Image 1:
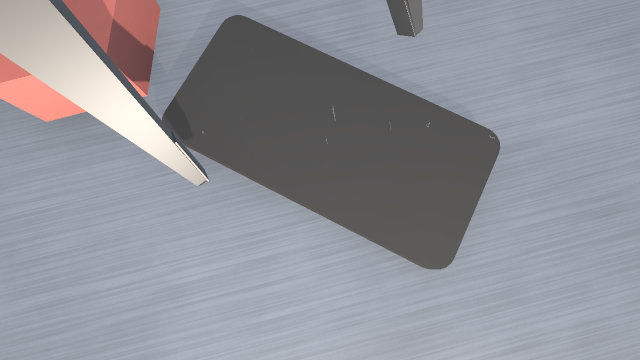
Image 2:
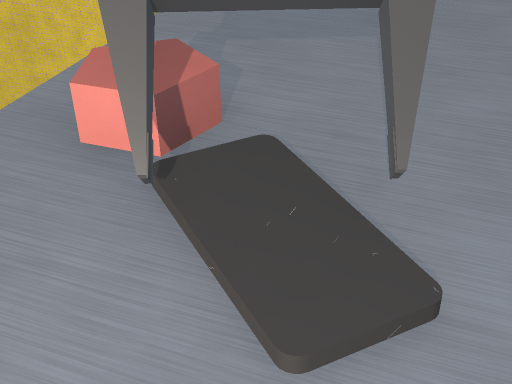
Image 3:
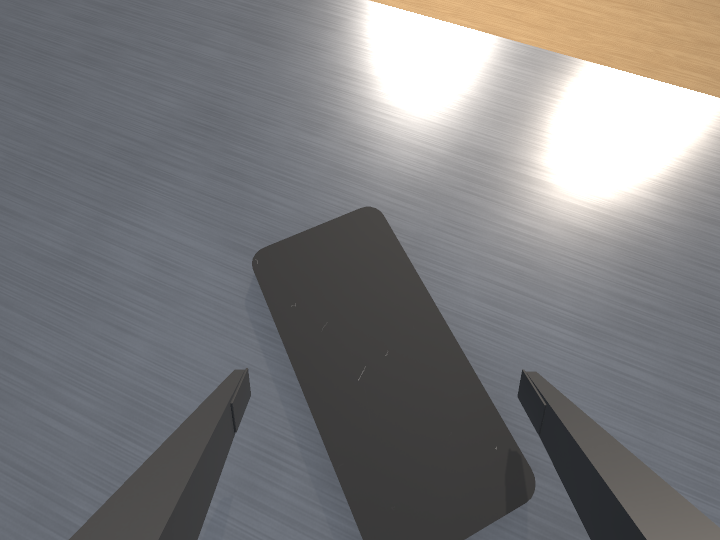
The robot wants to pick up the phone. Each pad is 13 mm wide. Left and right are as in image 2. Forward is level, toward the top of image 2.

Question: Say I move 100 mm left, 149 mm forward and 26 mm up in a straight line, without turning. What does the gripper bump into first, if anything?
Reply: The pentagonal plastic block
